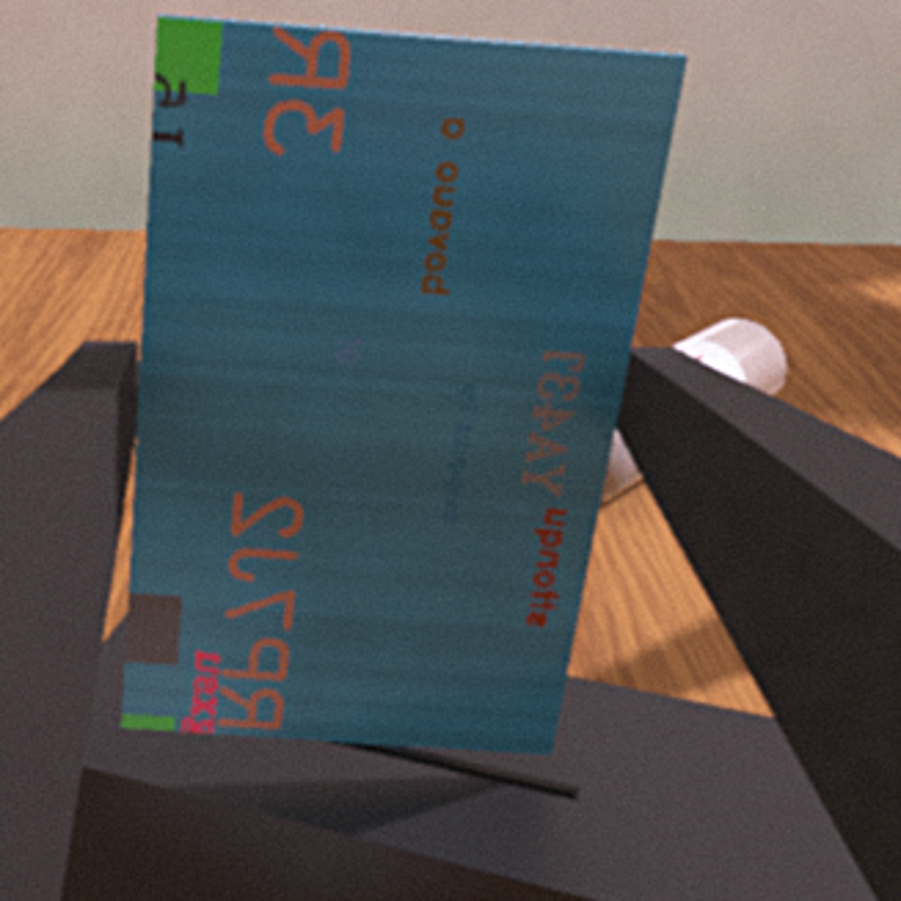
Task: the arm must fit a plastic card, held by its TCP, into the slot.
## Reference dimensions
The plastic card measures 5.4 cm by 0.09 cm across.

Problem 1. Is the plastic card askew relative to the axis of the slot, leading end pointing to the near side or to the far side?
near side
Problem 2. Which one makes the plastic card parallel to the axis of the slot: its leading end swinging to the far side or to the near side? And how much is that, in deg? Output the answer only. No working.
2.5° to the far side
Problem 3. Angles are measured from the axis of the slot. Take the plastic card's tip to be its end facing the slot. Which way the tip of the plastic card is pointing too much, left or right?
It points too much to the left.
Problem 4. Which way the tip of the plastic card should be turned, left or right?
It should be turned to the right.
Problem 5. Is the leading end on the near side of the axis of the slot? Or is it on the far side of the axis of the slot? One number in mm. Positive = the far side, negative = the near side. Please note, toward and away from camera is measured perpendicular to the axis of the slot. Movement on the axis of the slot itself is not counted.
-5.2
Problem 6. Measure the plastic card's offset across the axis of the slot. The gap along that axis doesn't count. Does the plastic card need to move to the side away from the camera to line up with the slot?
Yes
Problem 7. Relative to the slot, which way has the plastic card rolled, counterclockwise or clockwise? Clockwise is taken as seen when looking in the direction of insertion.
counterclockwise
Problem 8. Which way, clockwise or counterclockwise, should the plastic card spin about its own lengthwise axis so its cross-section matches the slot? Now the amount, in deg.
19.7° clockwise
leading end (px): [337, 740]
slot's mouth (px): [358, 742]
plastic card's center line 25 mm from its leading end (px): [358, 564]
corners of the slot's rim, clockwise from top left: [175, 696], [566, 787], [565, 794], [171, 702]
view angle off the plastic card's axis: 52.8°
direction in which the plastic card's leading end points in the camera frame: [-0.07, 0.94, 0.32]
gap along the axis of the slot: 4.4 mm
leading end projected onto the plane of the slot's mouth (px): [336, 768]
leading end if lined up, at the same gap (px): [359, 714]
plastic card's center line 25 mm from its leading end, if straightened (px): [341, 568]
